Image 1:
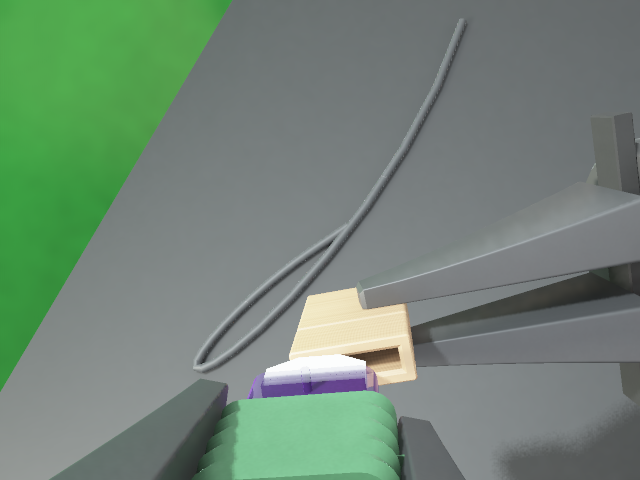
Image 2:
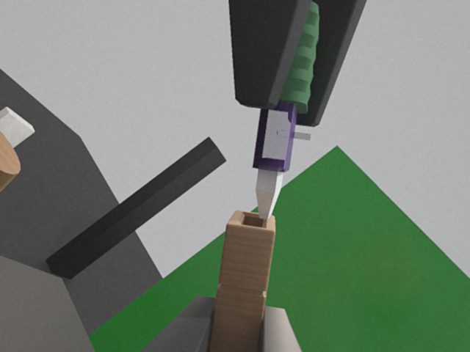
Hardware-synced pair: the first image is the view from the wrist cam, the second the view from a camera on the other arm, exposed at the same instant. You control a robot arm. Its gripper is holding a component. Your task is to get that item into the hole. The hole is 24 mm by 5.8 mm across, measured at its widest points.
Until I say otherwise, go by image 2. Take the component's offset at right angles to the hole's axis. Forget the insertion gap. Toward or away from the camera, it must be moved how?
Toward the camera
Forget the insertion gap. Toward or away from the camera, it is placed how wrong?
Too far away from the camera
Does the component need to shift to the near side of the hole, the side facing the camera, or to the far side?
near
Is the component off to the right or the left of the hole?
It's off to the right.
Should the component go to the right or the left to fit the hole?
It should go to the left.
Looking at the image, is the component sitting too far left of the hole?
No
